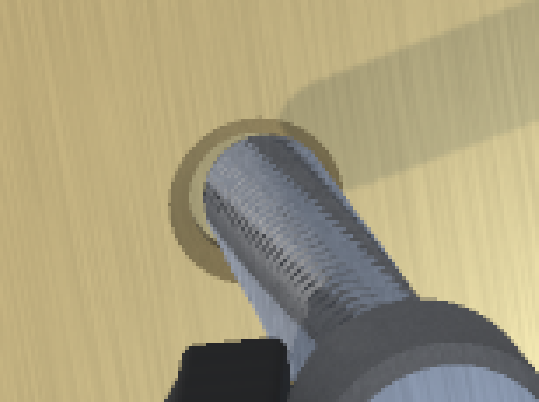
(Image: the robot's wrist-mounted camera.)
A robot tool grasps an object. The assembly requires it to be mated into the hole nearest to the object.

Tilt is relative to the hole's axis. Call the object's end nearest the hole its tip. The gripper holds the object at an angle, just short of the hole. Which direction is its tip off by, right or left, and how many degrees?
Left, 4 degrees
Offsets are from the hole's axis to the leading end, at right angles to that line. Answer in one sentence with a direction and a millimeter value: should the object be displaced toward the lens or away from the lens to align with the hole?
It should be displaced 3.3 mm away from the lens.
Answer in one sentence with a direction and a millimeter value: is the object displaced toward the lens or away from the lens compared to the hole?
It is displaced 3.3 mm toward the lens.
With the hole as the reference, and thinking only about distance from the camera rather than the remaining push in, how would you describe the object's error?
Closer to the camera than the target
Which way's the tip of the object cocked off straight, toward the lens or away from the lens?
Away
